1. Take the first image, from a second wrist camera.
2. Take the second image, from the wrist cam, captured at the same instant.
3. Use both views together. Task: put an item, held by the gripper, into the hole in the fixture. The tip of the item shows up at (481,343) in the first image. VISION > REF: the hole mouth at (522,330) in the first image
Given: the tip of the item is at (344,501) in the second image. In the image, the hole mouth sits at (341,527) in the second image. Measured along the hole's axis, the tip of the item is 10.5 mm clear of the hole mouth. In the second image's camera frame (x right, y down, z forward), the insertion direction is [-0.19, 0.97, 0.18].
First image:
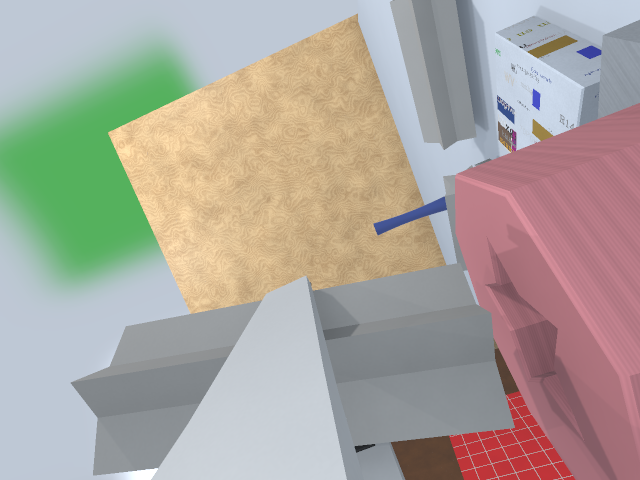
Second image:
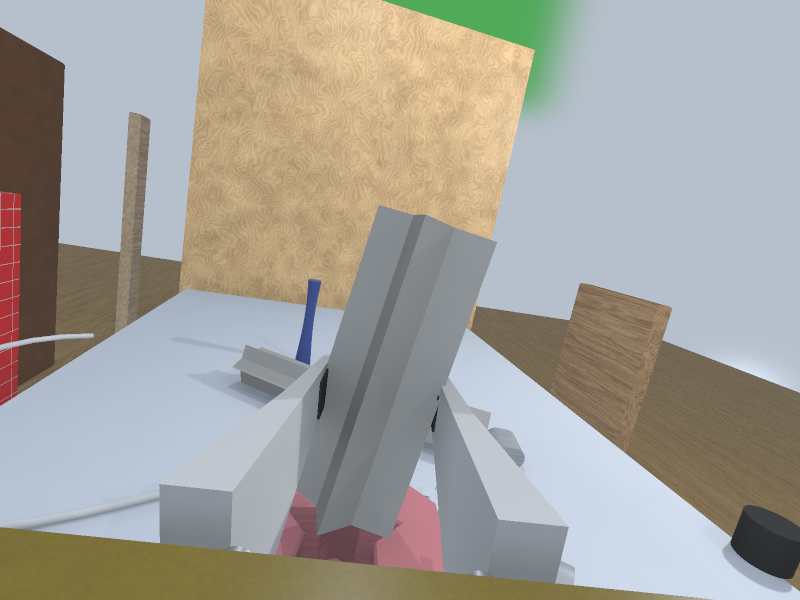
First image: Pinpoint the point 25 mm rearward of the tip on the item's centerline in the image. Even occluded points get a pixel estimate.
(387,357)
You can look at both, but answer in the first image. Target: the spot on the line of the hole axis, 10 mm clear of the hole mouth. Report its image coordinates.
(484,342)
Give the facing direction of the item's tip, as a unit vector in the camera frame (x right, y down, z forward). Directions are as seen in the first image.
[0.96, -0.21, -0.17]
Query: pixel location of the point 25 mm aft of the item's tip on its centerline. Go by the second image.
(365,441)
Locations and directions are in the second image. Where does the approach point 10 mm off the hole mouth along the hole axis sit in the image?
(345,504)
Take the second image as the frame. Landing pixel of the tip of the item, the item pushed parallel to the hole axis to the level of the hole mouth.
(340,526)
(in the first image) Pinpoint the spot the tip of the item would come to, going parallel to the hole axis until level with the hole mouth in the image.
(521,330)
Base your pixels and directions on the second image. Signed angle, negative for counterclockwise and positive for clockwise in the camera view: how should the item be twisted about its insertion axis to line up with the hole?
17°
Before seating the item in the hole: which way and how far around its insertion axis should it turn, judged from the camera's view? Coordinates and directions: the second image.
clockwise 17°
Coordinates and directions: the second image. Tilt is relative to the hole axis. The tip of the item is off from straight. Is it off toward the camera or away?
toward
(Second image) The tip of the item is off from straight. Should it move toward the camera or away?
away
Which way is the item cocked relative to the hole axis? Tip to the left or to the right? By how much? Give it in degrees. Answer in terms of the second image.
Left, 8°
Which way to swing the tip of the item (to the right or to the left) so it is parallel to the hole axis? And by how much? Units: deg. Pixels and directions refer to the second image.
Right, 8°
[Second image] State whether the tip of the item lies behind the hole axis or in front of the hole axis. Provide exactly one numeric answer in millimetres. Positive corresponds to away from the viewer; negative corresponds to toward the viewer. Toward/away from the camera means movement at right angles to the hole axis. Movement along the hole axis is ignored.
1
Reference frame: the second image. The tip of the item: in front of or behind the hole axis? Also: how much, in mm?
Behind, 1 mm
